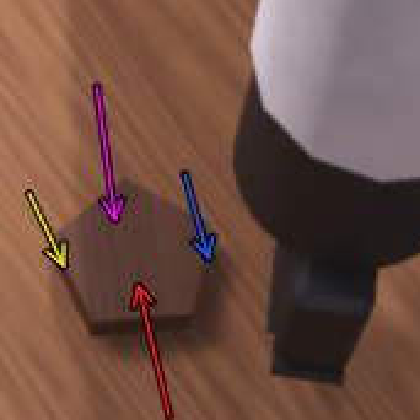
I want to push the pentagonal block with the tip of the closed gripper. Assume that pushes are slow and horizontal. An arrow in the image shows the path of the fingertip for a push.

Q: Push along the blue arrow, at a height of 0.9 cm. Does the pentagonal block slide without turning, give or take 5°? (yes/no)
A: no

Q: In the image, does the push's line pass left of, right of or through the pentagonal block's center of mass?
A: Right of it

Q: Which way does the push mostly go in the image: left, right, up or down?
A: down

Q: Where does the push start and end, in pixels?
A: From (184, 173) to (208, 257)
